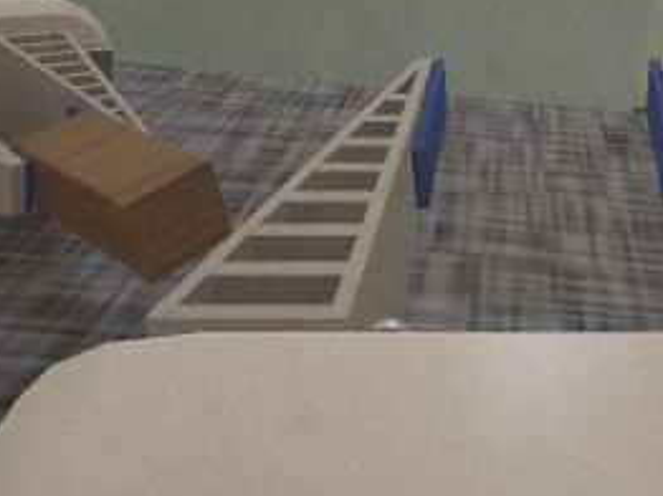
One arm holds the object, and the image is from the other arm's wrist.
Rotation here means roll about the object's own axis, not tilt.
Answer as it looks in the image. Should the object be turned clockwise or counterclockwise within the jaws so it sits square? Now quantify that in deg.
17 degrees clockwise

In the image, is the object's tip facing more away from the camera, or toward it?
Toward

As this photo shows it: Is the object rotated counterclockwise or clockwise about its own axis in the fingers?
Counterclockwise
